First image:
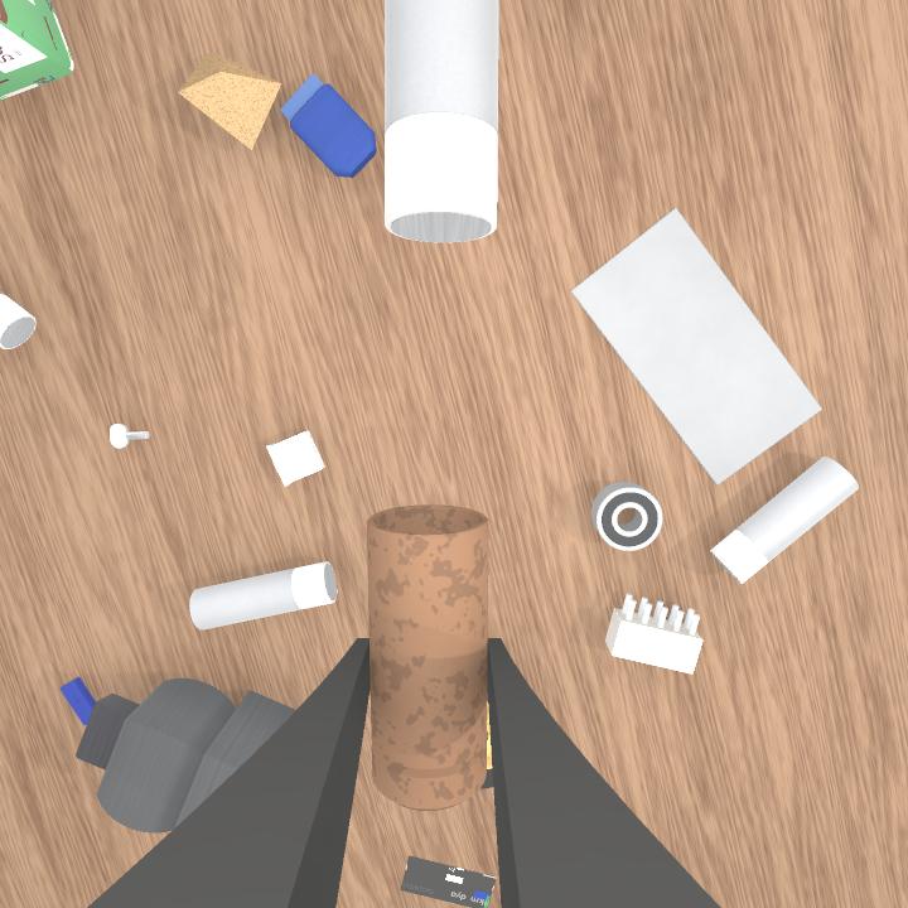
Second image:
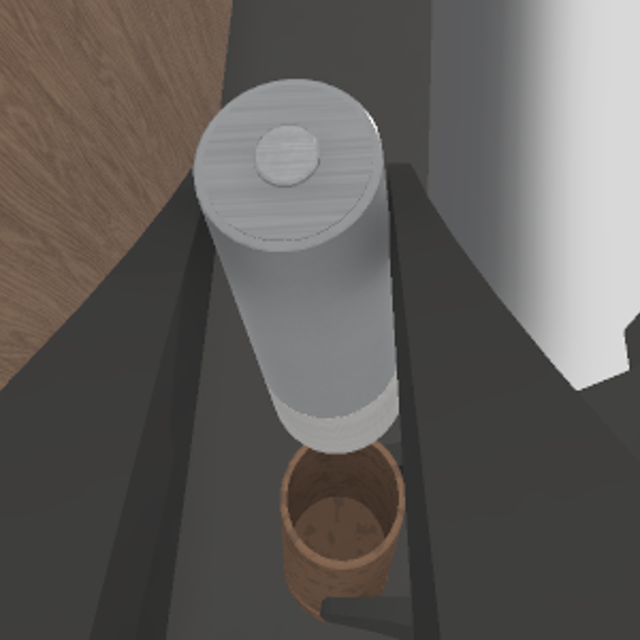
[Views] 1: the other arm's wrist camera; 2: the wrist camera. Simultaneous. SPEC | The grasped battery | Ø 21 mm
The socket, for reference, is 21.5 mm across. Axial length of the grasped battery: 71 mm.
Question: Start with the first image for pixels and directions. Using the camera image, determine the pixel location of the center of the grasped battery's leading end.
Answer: (441, 228)

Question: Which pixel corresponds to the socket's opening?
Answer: (427, 518)

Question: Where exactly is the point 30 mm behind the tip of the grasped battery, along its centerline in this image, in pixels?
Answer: (441, 63)

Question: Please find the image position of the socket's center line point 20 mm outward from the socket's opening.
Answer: (427, 417)

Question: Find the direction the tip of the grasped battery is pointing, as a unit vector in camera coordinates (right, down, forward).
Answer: [-0.01, 1.00, 0.05]

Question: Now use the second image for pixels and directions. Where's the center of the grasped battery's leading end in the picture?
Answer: (338, 381)

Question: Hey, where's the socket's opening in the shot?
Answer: (342, 496)

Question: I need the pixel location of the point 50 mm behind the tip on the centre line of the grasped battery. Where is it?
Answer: (306, 239)

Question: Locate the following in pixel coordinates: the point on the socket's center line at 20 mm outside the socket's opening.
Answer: (345, 465)

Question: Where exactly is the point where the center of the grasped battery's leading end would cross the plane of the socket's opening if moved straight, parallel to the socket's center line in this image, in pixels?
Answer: (332, 480)

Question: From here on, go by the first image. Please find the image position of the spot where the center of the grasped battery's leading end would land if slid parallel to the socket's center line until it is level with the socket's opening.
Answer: (441, 515)

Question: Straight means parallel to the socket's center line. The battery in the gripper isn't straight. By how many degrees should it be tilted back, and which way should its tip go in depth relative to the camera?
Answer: 6°, tip away from the camera

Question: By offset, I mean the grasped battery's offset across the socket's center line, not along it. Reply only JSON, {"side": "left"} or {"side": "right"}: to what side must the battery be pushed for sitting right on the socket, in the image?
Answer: {"side": "left"}

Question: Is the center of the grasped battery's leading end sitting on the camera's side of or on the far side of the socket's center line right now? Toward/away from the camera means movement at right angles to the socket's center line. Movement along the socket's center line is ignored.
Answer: Far side

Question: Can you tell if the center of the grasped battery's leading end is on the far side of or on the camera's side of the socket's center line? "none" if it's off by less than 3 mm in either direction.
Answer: none

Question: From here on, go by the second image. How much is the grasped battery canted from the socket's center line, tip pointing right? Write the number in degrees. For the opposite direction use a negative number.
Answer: 6

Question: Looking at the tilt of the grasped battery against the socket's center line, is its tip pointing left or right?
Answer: Right
